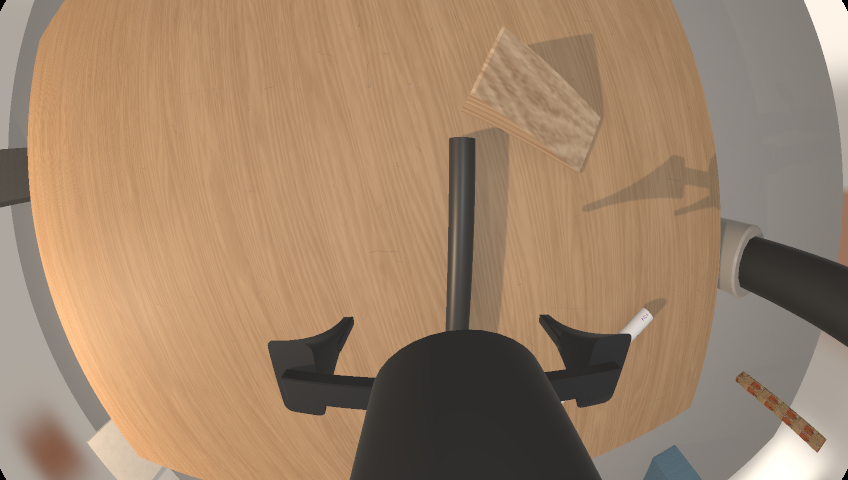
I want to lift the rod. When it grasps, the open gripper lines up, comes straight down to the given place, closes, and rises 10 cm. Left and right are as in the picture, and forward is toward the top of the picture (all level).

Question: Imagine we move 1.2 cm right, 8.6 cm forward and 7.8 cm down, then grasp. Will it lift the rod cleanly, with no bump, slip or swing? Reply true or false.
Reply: true
